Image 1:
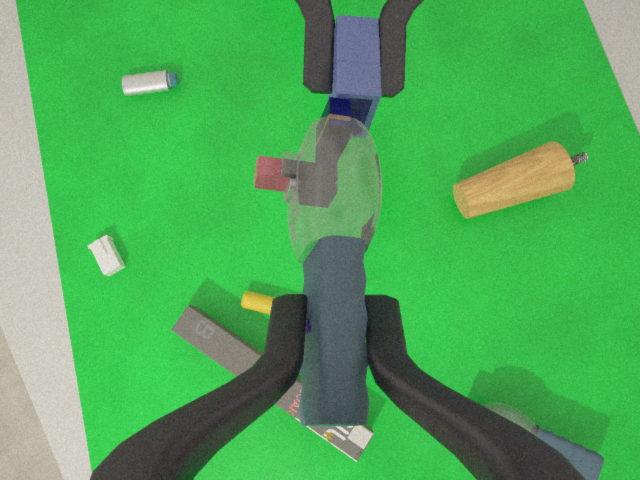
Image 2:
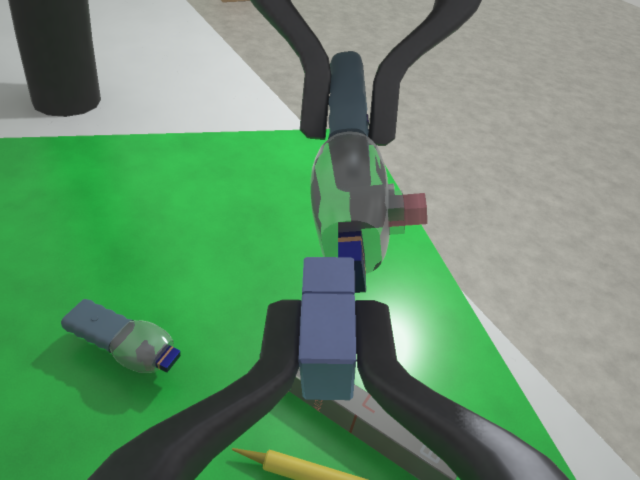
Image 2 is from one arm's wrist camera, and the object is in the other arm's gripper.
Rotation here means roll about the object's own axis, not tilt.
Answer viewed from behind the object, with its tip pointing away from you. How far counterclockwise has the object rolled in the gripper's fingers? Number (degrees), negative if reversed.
-15
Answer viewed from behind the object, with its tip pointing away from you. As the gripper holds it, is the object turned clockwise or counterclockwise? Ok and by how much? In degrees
clockwise, 15°
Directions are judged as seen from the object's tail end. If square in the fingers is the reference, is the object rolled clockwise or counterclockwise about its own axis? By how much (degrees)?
clockwise, 15°
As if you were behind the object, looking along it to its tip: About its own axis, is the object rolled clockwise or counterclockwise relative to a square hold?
clockwise
